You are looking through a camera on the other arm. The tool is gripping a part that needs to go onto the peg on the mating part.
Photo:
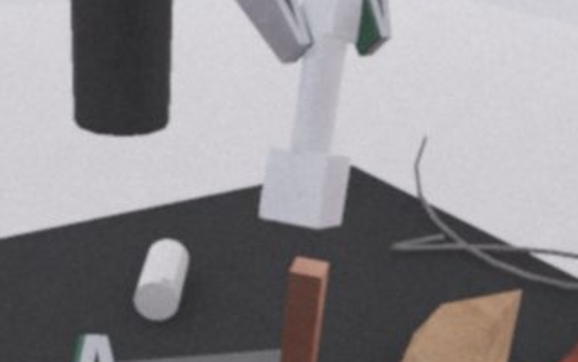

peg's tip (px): [309, 267]
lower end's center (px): [300, 221]
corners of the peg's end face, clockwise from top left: [297, 256], [328, 263], [322, 277], [289, 271]
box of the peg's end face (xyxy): [289, 256, 328, 277]
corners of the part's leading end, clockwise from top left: [257, 217], [284, 214], [341, 225], [317, 229]
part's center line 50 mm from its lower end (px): [329, 24]

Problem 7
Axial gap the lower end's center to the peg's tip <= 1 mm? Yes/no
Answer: no
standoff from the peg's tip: 10.7 mm
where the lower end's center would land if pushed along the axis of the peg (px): [296, 258]
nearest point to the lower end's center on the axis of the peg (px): [313, 229]

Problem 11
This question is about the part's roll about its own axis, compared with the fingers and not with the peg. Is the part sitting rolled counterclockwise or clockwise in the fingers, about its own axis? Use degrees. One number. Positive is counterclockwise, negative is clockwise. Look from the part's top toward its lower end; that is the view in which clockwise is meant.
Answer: 31

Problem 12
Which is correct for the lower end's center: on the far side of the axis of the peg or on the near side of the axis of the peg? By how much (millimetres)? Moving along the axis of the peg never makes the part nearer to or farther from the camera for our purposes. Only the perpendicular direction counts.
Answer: far side, 4.2 mm

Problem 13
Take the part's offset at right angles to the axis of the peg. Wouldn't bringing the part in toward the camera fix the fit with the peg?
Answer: Yes

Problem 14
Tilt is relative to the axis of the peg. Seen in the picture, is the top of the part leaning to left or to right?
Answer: right

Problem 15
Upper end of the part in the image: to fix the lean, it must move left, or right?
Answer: left

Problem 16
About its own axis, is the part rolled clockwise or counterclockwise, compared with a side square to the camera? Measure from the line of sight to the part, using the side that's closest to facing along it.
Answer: clockwise

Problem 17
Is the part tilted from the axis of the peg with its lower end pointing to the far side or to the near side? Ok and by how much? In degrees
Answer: near side, 18°

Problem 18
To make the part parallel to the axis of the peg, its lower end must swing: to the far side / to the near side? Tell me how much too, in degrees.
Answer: far side, 18°

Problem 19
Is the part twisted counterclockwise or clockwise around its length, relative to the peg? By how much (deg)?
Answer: clockwise, 13°

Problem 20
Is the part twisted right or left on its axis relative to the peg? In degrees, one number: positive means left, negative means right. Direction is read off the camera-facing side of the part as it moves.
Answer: 13
